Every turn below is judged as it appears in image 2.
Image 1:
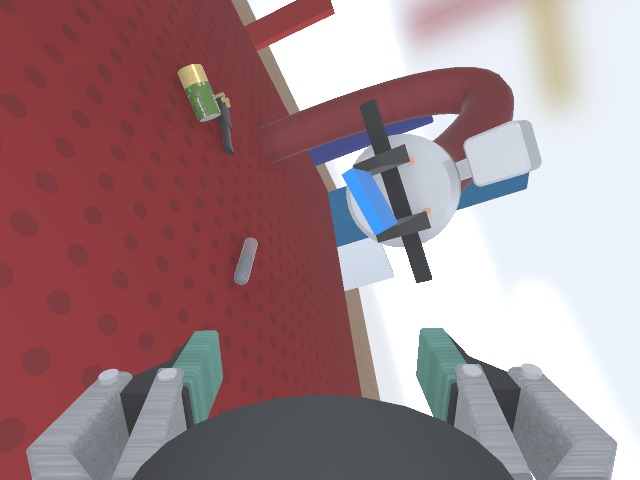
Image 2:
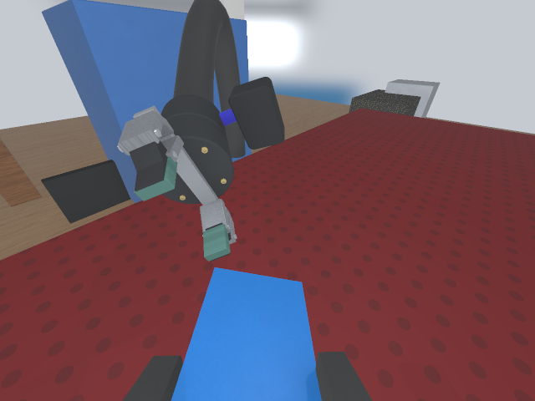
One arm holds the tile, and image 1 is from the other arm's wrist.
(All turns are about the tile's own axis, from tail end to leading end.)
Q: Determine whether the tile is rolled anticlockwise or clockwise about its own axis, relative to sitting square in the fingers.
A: Clockwise
